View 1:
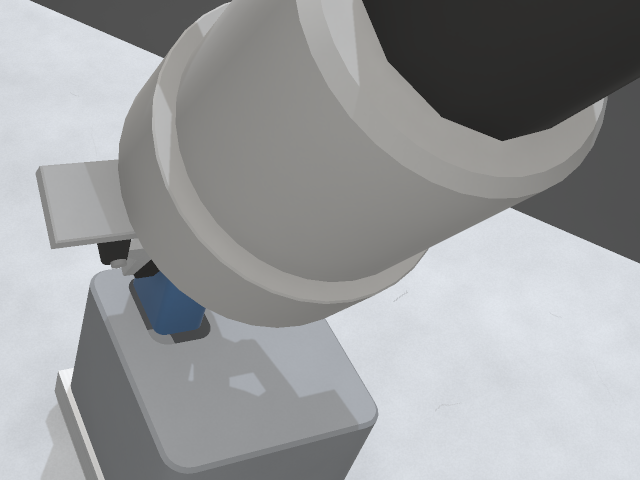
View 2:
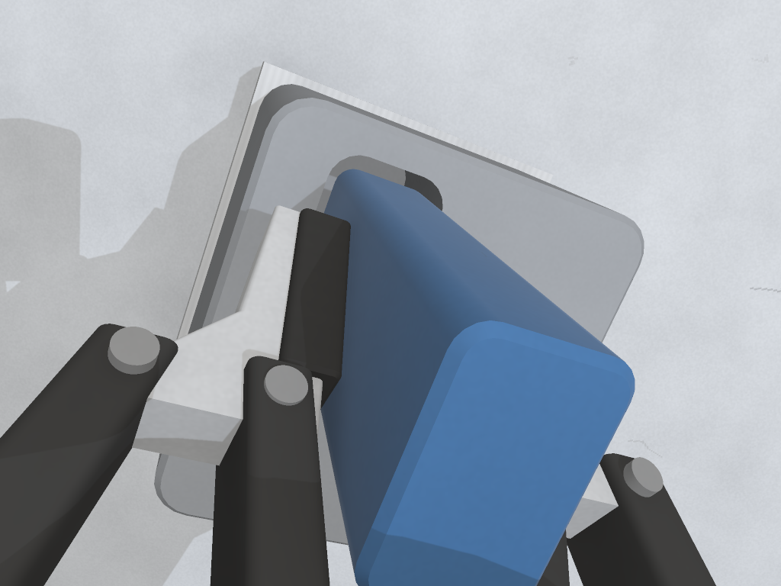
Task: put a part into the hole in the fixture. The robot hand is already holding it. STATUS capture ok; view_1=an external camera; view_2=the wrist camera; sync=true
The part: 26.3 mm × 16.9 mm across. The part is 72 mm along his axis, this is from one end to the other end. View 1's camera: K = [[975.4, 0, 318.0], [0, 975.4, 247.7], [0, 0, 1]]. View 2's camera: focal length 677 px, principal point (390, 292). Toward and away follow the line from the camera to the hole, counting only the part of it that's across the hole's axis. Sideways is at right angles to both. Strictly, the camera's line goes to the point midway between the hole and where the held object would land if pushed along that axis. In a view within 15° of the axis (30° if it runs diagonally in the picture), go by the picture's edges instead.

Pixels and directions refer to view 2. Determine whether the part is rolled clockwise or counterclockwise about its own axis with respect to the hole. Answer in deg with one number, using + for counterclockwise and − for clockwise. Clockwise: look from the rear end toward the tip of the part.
0
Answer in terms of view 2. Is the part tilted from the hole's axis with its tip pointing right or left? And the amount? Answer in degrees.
0 deg
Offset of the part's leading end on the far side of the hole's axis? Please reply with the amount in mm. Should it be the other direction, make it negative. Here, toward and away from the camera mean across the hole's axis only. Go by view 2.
-1.1
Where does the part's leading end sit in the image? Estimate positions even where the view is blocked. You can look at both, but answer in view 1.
(166, 305)
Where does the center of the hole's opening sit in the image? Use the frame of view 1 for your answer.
(169, 307)
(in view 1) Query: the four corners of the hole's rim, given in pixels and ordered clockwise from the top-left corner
(124, 278), (182, 270), (215, 335), (155, 347)
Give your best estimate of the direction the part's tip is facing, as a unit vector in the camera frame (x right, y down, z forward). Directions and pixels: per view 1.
[-0.28, 0.70, 0.66]
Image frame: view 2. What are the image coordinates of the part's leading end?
(360, 248)
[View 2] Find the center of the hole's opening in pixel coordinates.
(366, 249)
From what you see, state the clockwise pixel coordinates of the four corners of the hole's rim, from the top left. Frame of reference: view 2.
(338, 145), (452, 187), (390, 341), (281, 310)
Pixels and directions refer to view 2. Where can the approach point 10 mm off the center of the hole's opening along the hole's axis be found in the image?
(375, 264)
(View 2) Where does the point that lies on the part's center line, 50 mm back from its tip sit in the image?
(429, 369)
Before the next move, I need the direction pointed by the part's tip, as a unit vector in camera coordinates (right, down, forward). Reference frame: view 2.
[-0.20, -0.33, 0.92]
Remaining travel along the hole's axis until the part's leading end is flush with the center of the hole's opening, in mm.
1.3 mm
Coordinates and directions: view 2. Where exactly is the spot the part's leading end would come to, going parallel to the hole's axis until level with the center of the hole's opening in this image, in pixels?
(359, 246)
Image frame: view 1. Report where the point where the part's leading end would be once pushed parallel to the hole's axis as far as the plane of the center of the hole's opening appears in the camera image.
(165, 307)
